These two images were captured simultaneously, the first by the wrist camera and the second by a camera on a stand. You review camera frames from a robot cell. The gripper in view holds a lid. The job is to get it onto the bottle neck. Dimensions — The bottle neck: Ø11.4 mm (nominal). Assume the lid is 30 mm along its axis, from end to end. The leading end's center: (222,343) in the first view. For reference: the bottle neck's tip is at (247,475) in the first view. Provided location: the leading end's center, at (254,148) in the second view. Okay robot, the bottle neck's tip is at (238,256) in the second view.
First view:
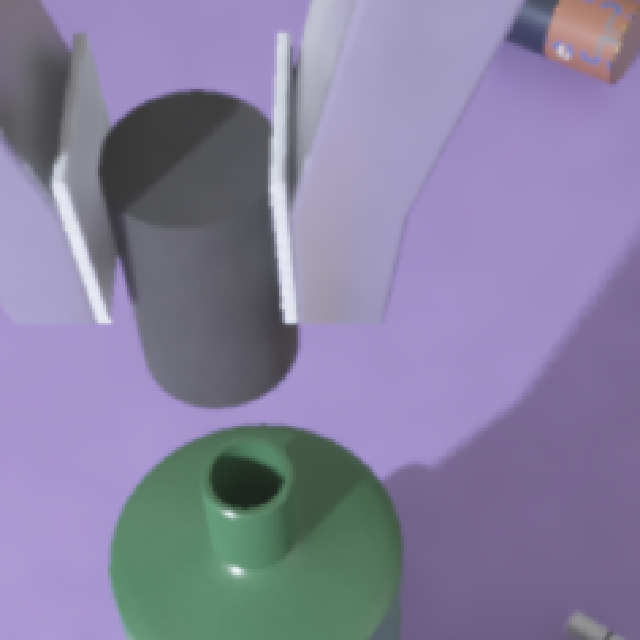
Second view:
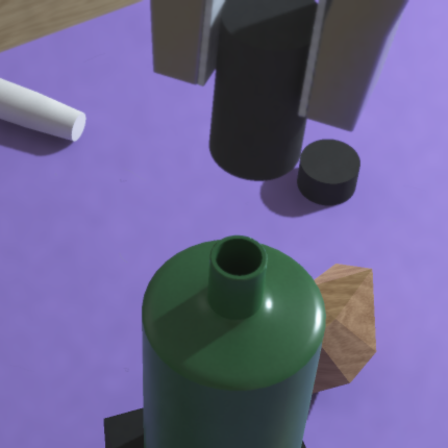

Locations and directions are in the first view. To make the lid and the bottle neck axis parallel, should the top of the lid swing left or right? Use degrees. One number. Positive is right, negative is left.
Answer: 1.4
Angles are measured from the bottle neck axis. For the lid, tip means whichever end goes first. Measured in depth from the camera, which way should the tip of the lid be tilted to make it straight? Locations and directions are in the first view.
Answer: Toward the camera
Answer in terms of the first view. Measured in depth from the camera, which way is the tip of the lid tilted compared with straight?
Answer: Away from the camera
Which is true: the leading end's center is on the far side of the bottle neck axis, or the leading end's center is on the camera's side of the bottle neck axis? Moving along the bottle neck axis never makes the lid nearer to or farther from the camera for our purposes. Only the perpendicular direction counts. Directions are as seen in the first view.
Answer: Camera's side
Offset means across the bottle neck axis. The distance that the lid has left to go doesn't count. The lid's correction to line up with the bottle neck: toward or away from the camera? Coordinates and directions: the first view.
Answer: Away
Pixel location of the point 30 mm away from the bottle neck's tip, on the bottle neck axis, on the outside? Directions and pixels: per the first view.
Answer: (229,329)
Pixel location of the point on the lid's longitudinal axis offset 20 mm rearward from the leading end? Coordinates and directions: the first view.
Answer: (201,225)
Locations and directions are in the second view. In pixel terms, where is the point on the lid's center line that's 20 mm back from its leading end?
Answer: (266,63)
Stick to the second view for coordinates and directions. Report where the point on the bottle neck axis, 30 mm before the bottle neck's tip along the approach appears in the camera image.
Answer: (248,153)
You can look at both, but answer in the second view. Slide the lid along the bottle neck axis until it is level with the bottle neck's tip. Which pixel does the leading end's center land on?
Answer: (244,251)
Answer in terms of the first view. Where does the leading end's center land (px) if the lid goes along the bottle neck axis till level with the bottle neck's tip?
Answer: (241,488)
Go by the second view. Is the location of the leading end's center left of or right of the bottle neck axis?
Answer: Right
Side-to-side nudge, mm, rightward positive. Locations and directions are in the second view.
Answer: -1.1 mm
